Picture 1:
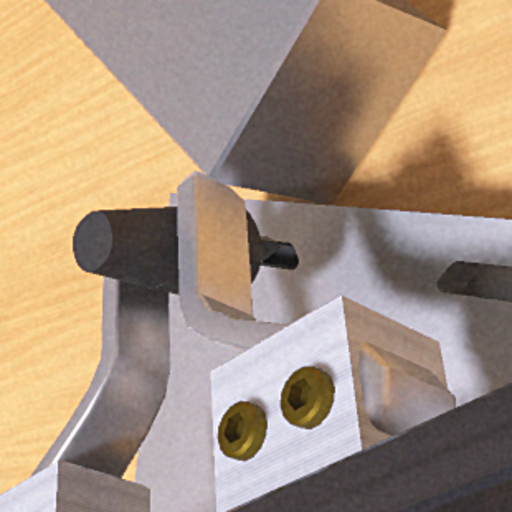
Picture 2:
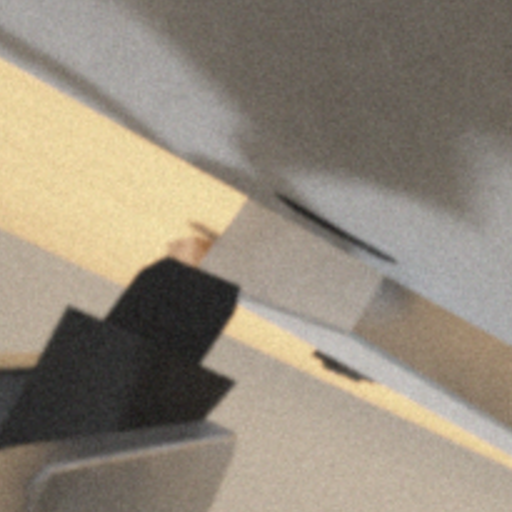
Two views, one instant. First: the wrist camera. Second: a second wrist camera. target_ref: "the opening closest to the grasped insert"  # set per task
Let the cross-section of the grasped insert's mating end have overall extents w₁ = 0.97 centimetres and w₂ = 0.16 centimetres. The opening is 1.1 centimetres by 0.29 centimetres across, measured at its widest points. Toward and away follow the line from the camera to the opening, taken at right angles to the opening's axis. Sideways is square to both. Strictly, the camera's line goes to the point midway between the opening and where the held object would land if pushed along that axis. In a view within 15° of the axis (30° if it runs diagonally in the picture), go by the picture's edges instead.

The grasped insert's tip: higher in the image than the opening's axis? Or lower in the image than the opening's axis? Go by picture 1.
lower

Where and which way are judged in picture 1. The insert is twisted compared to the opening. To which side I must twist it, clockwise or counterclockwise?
Clockwise

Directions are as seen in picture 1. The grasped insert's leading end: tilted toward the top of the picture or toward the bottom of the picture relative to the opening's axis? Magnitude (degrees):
1° up

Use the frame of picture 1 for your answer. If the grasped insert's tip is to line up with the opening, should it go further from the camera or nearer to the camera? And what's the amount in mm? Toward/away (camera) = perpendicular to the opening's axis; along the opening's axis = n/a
7 mm further

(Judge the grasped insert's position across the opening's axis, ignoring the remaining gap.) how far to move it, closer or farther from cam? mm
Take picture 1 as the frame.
farther, 7 mm

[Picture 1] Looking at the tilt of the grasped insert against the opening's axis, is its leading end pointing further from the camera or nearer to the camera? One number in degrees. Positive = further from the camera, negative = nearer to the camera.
0
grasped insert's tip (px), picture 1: (260, 257)
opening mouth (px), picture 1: (267, 253)
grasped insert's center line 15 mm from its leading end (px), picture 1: (176, 249)
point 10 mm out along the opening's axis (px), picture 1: (217, 247)
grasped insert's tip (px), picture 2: (207, 272)
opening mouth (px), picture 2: (337, 231)
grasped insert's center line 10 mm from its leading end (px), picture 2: (131, 380)
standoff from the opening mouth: 9 mm
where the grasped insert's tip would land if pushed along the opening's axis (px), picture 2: (267, 189)
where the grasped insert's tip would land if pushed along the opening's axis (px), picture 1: (302, 262)

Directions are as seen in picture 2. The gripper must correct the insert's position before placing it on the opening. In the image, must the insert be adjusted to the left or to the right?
To the right

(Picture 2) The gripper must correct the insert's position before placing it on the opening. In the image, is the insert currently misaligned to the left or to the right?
To the left
